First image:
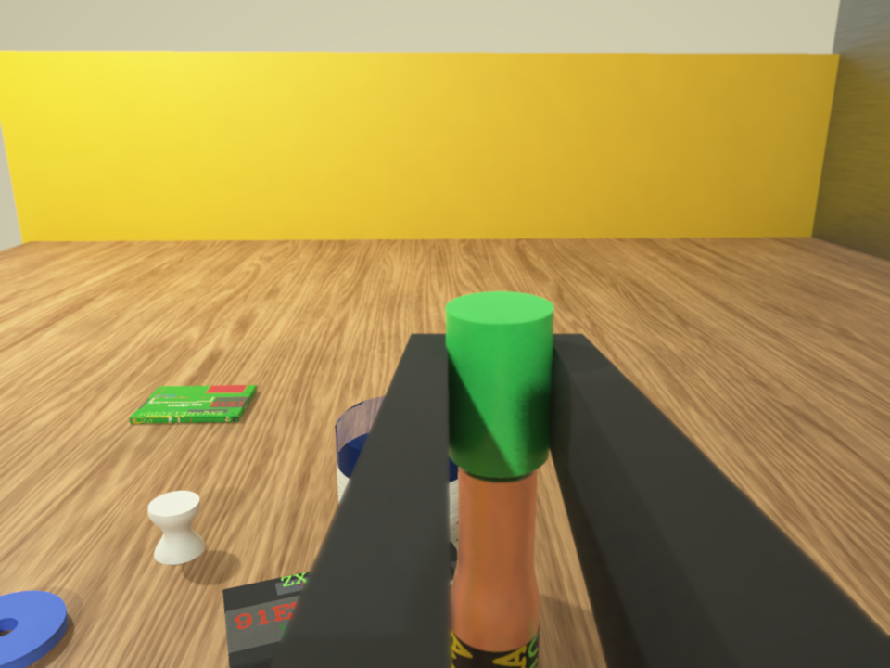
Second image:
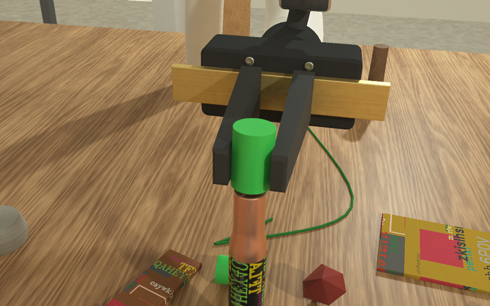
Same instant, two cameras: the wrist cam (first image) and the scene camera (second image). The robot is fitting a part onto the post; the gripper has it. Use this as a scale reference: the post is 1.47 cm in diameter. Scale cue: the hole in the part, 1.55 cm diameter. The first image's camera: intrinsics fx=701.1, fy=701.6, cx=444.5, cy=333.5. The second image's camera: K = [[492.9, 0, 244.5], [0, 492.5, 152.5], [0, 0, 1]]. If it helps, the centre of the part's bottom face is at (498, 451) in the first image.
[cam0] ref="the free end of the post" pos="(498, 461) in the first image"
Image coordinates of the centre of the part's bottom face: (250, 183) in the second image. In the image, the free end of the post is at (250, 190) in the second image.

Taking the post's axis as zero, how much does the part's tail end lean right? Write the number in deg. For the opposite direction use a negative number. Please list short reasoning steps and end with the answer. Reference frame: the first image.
Bottom at (498, 451)
20 mm back along its center line: (499, 349)
If it were straight, that would be at (501, 347)
The difference has a component of 1.9 px left
At about 5.78 px/mm, that's 1.9 / 5.78 = 0.3 mm
Its tail end leans asin(0.3 / 20) = 1° that way, so its bottom points right
Final answer: -1
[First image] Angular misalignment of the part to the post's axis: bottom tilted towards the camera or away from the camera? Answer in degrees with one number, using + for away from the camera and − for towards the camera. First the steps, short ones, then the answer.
If it were straight, the part would be seen about 63° from end-on
It's seen about 61° from end-on
Its tail end leans 63 - 61 = 2° towards the camera, so its bottom points away from the camera
Final answer: 2
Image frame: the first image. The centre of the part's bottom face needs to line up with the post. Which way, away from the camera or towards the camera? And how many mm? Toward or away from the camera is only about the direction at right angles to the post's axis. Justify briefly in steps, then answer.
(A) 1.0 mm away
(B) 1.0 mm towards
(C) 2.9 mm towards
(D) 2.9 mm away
The first image: bottom at (498, 451), post at (498, 461)
The second image: bottom at (250, 183), post at (250, 190)
Let g be the gap along the axis, d the offset away from the first image's camera, and s the offset to the right in the first image
s ≈ 0.1 mm
In the first image it looks 1.8 mm out along the axis: 0.89 g + 0.46 d = 1.8
In the second image it looks 2.7 mm out along the axis: 0.83 g - 0.54 d + 0.13 s = 2.7
Solving: g = 2.6 mm, d = -1.0 mm
Final answer: A
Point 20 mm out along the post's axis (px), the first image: (500, 359)
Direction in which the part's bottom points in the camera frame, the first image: [0.02, 0.94, 0.34]
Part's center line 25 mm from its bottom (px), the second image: (254, 132)
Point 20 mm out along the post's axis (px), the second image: (251, 150)
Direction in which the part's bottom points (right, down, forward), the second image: [-0.05, 0.89, 0.46]
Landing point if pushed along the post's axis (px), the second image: (250, 188)
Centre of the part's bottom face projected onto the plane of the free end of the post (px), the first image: (498, 464)
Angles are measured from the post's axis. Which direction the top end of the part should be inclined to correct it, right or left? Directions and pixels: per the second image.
It should be inclined to the left.
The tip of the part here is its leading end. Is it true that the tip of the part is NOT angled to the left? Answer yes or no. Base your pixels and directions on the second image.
no
